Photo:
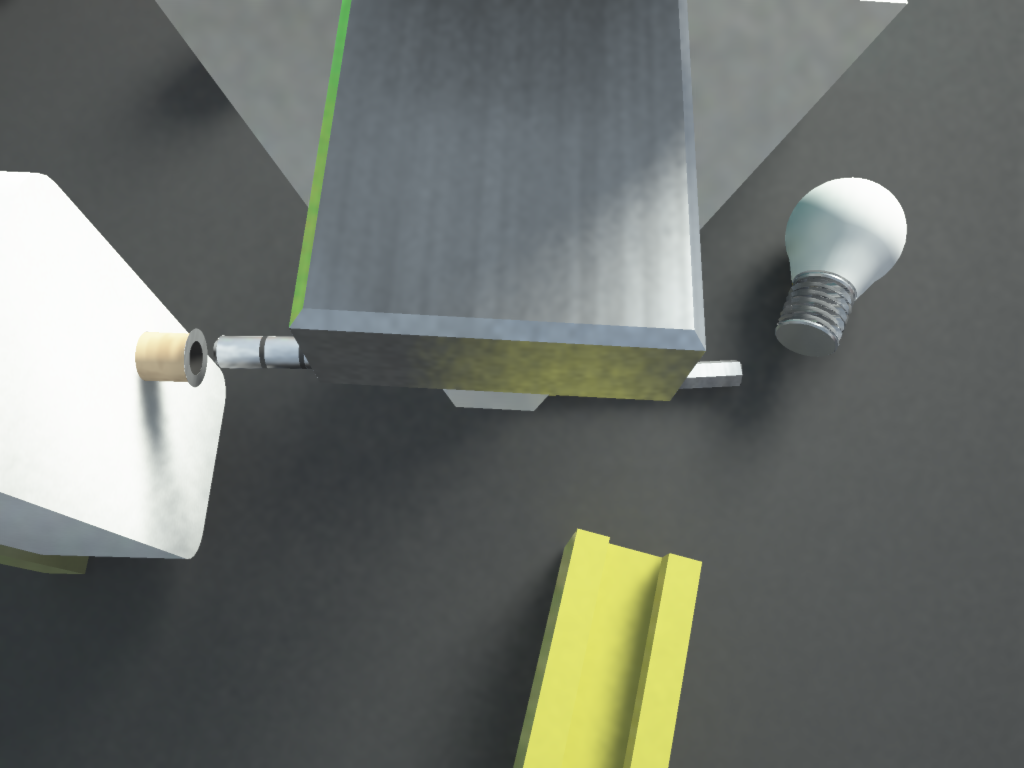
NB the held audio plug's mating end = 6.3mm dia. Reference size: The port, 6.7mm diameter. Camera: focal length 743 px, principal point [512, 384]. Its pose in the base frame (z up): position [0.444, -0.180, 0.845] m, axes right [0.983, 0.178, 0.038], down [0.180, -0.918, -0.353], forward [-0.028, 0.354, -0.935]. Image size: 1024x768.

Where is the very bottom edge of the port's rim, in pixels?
[195, 375]

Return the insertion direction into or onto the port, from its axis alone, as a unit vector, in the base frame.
[-0.99, -0.15, 0.00]

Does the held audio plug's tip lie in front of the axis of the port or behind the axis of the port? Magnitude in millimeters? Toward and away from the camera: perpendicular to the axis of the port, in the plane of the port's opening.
behind, 0.2 mm

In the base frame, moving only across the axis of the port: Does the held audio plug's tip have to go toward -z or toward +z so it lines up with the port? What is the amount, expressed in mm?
-z, 0.3 mm

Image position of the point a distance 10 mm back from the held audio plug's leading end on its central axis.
[269, 352]

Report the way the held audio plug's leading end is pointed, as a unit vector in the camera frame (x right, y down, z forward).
[-1.00, -0.01, -0.04]

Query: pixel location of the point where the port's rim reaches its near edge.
[189, 357]

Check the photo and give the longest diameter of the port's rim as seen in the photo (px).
34 px

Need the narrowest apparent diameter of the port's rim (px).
14 px

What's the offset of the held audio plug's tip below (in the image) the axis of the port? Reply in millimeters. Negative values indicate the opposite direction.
-1.4

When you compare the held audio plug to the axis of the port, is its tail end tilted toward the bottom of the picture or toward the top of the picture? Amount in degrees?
up, 2 deg

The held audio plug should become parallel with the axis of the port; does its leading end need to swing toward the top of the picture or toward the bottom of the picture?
up

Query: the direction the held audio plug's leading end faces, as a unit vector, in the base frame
[-0.98, -0.18, 0.00]

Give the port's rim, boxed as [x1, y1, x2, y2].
[189, 340, 202, 375]

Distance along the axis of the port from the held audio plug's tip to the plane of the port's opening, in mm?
4.0 mm

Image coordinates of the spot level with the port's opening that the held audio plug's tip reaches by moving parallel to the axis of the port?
[196, 351]

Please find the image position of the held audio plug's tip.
[217, 351]

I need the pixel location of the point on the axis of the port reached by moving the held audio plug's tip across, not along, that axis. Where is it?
[216, 358]

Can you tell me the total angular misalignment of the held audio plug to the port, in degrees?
2 deg
